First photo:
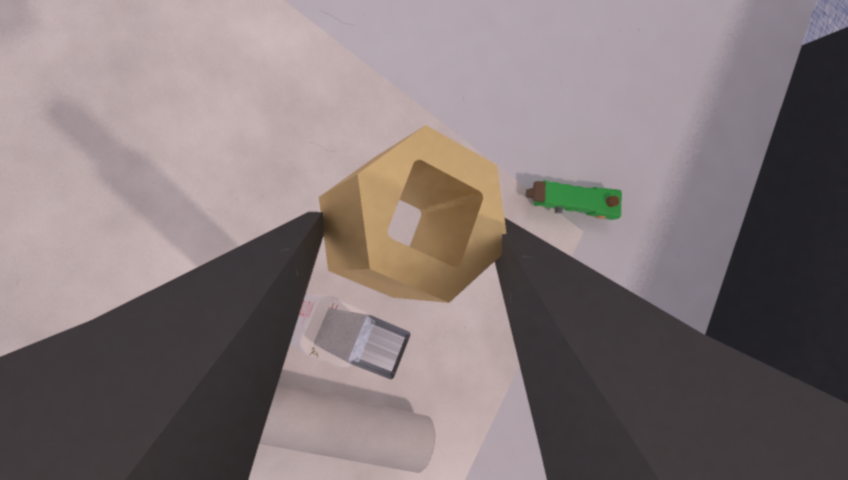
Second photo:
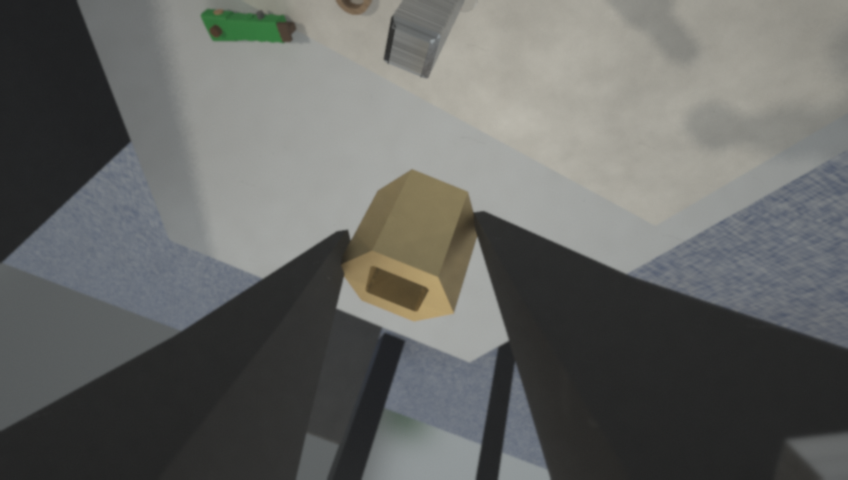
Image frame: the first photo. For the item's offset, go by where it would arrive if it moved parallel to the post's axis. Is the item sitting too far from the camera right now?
No

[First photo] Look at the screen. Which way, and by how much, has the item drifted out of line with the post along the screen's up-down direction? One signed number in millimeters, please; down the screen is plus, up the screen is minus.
-26.0 mm

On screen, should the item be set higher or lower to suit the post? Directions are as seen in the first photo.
lower

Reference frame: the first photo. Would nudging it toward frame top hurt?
Yes

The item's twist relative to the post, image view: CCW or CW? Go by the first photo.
CCW

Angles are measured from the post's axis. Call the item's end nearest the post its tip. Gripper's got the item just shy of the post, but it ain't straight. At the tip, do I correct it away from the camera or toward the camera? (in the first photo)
Away

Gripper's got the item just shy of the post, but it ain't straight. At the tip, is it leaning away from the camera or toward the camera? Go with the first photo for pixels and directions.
Toward

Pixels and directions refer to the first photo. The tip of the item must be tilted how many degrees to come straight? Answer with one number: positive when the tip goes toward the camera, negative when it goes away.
-2°
